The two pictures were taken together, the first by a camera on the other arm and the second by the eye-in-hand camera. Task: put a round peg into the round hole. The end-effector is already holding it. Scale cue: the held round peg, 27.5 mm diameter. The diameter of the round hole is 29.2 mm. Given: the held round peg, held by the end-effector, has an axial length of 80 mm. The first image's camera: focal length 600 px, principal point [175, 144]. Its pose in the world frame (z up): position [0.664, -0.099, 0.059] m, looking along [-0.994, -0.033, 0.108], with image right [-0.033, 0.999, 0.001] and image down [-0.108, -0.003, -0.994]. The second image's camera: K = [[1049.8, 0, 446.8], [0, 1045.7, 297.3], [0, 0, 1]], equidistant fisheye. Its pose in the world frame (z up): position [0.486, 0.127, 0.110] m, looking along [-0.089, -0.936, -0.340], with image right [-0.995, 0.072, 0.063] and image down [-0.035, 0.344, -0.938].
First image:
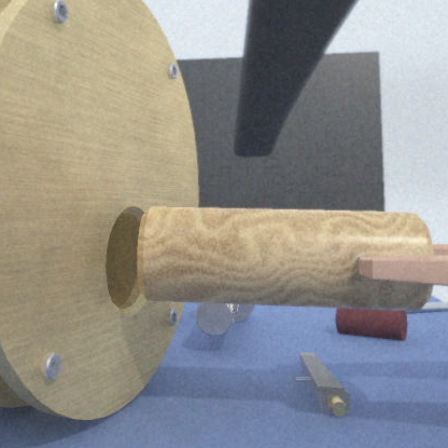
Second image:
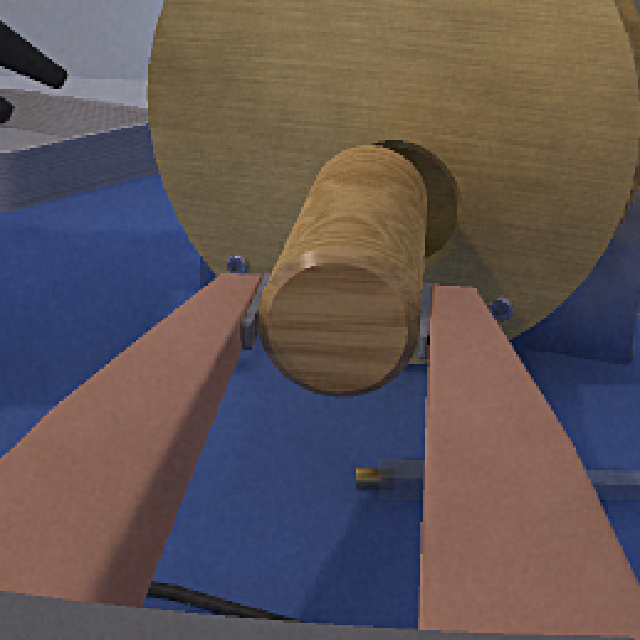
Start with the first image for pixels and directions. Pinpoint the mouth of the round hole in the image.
[132, 260]
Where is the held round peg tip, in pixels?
[143, 253]
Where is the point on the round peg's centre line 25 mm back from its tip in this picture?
[228, 255]
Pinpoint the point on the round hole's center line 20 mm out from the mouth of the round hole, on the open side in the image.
[193, 262]
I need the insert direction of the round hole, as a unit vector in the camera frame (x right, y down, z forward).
[-0.92, 0.04, 0.39]
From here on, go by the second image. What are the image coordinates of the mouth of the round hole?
[397, 207]
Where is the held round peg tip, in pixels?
[369, 199]
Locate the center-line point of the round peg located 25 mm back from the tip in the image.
[361, 231]
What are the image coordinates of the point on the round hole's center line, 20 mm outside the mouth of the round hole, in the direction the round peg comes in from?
[367, 227]
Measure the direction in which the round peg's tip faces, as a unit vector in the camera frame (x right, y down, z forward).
[0.00, -0.36, 0.93]
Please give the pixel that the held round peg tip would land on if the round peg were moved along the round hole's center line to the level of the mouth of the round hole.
[379, 194]
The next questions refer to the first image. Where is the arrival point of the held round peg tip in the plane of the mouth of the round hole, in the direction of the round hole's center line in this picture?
[125, 252]
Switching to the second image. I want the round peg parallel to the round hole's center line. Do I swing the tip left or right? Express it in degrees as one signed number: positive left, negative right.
-17
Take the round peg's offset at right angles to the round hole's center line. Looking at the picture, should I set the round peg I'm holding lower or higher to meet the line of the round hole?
lower
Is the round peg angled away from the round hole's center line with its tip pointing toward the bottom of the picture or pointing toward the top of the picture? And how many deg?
Up, 2°
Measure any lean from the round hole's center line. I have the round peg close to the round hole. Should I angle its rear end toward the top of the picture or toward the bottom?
Top
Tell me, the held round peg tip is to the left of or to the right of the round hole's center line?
Left
